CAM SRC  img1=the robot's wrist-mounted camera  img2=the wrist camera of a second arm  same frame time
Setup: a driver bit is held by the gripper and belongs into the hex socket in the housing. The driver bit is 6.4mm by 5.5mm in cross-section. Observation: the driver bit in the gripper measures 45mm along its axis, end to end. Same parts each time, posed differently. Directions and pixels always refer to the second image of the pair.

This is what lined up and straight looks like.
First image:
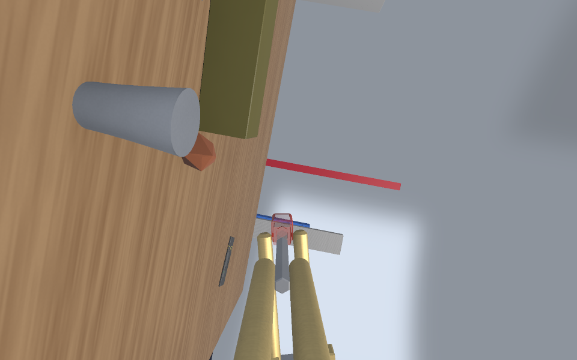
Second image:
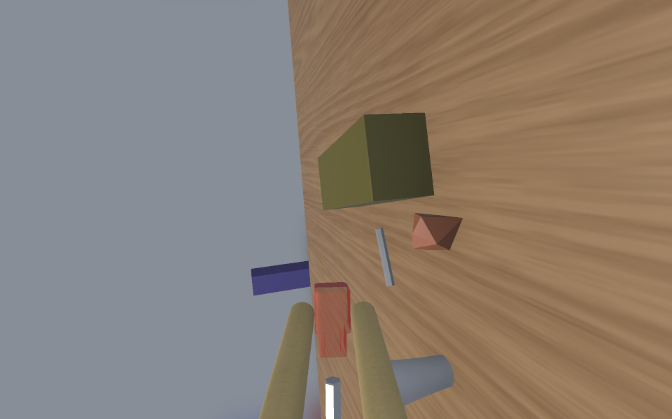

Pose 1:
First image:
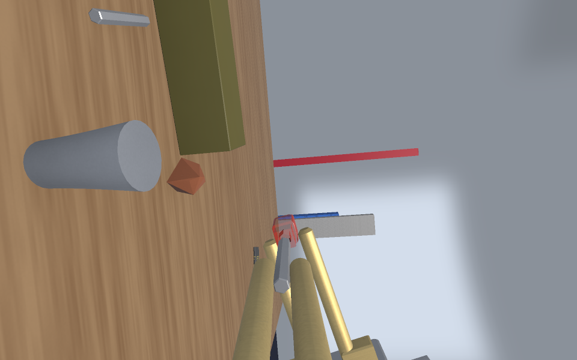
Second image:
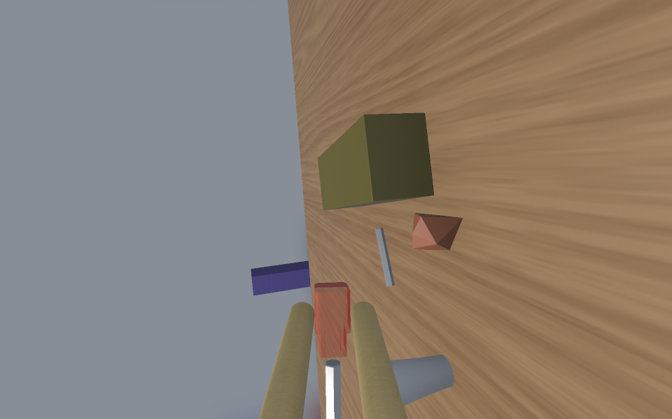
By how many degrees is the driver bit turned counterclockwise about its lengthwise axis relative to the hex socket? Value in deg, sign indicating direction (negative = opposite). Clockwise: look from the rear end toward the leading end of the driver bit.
0
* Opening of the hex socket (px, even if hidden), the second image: [332, 350]
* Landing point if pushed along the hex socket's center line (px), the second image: [332, 350]

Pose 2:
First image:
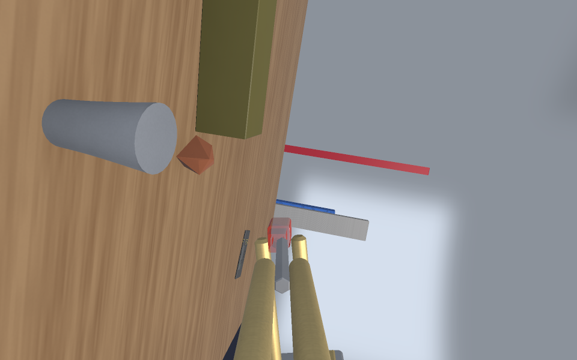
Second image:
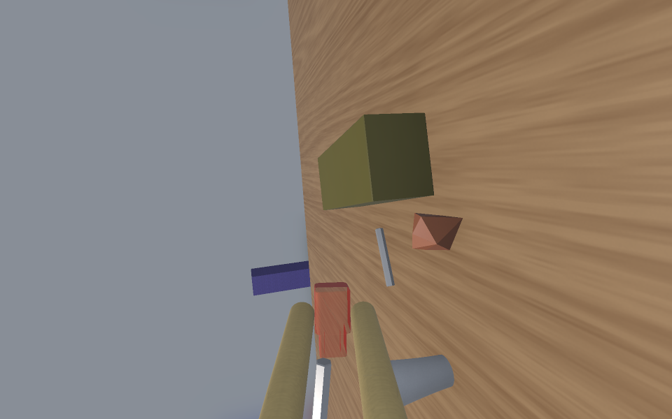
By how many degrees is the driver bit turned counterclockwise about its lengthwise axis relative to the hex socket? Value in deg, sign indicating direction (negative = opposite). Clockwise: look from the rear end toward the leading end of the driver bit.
-2
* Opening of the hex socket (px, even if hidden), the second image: [332, 350]
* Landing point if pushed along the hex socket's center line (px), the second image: [323, 348]
